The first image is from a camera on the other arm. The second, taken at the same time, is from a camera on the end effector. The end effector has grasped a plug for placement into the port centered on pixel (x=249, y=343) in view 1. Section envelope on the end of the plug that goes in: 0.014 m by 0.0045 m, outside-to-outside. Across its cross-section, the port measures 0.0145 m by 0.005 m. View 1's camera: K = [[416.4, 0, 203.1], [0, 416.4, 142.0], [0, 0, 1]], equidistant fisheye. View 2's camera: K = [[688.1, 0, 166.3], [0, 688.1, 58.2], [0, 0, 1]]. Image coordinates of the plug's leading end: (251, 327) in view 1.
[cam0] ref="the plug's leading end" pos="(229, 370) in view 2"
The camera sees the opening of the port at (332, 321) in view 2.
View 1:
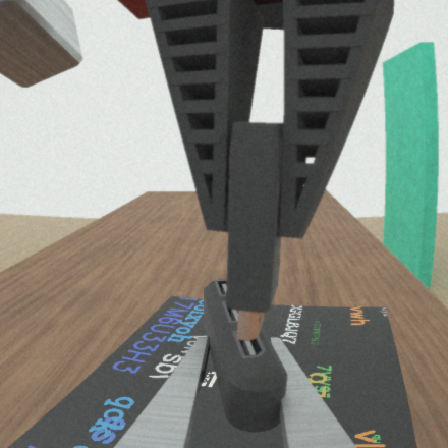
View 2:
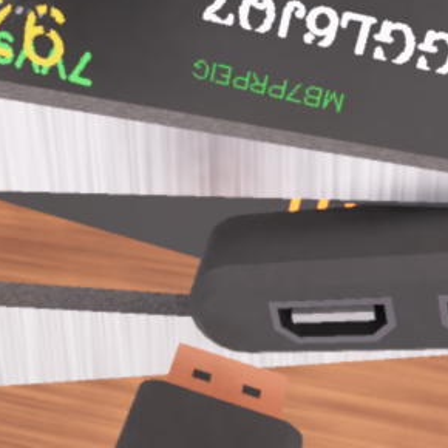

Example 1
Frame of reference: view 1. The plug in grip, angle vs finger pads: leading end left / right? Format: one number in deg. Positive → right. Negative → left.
-1
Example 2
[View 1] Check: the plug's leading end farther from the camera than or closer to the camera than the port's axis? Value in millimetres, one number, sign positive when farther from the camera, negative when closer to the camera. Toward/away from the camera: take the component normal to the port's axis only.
-12.5
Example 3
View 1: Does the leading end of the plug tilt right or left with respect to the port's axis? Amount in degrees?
Left, 1°
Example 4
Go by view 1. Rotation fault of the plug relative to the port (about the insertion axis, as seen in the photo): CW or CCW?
CW
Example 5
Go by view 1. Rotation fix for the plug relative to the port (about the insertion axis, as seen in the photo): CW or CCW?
CCW
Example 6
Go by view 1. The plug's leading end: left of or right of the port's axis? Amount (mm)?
Right, 0.5 mm
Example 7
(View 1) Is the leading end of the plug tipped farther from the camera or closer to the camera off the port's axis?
Farther
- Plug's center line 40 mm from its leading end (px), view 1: (259, 167)
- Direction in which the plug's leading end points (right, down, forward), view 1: [-0.01, 1.00, 0.06]
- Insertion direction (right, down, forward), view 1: [0.00, 1.00, 0.03]
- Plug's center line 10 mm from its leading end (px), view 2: (213, 436)
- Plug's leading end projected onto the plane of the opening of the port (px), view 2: (242, 310)
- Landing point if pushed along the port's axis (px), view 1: (250, 365)
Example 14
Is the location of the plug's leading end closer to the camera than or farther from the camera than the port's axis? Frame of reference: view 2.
Farther
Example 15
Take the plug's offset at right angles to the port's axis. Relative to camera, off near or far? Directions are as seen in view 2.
Far
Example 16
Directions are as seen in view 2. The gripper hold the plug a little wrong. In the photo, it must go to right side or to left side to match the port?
Right side
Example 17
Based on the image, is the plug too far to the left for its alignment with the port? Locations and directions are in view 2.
Yes
